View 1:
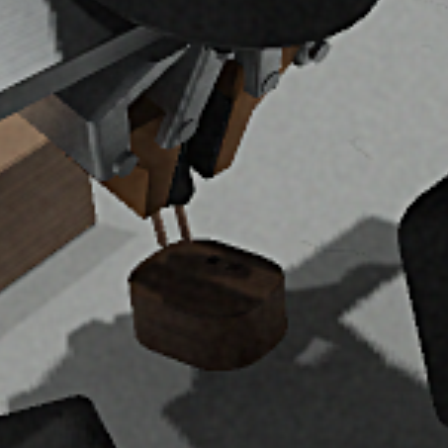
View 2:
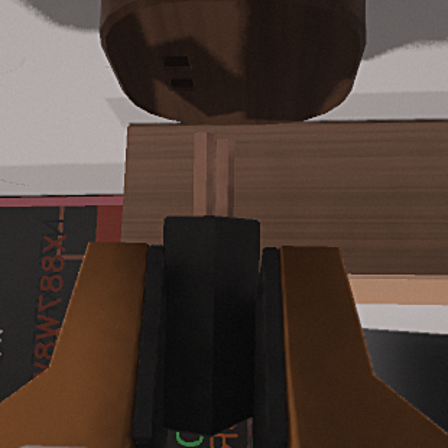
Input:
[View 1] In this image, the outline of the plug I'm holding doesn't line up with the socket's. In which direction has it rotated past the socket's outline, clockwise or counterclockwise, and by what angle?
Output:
Counterclockwise, 24°.

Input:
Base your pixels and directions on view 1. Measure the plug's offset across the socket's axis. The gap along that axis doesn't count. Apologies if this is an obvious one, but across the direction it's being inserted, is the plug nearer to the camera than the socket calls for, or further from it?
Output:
further

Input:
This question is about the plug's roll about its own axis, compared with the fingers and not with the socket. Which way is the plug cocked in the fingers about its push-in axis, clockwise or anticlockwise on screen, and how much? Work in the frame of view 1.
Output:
anticlockwise, 28°

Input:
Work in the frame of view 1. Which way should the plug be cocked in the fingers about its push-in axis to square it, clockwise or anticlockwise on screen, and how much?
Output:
clockwise, 28°

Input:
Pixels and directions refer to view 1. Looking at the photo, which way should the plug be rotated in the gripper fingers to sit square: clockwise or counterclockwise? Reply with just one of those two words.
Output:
clockwise

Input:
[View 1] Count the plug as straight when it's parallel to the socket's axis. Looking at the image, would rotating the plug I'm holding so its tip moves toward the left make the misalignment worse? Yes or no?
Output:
No

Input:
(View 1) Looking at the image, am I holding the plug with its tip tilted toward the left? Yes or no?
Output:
No

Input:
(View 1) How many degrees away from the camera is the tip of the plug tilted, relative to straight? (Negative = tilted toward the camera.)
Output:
-7°

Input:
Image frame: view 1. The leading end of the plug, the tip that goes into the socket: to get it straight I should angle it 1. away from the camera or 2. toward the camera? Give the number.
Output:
1

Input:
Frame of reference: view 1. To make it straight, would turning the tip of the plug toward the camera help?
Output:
No

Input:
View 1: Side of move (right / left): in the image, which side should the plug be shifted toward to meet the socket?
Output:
Right
